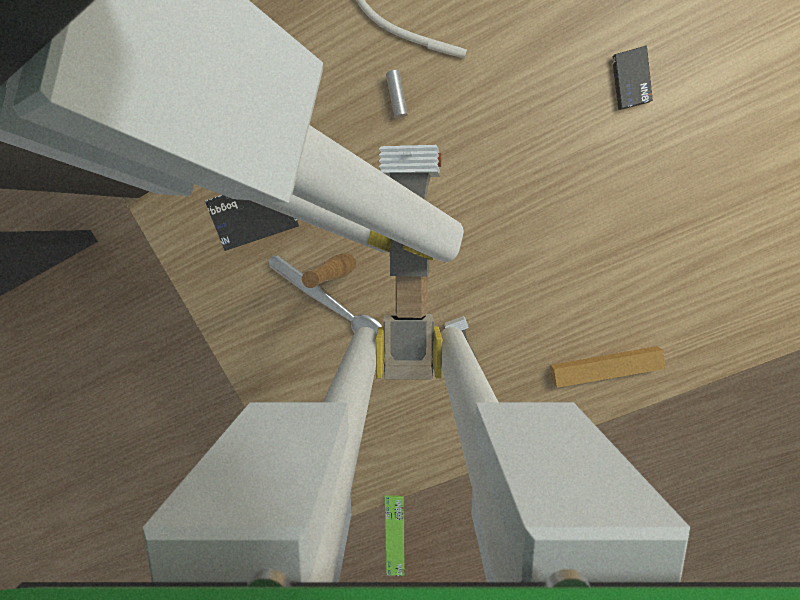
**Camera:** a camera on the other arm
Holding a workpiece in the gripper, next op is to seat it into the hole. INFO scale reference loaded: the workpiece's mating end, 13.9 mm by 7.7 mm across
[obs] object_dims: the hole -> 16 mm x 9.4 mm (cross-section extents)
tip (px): (410, 315)
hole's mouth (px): (408, 317)
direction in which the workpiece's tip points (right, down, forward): [0.00, 0.98, 0.20]
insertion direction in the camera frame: [0.00, 0.98, 0.20]
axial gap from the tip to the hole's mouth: 1.2 mm
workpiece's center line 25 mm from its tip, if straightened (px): (410, 256)
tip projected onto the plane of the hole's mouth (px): (410, 318)
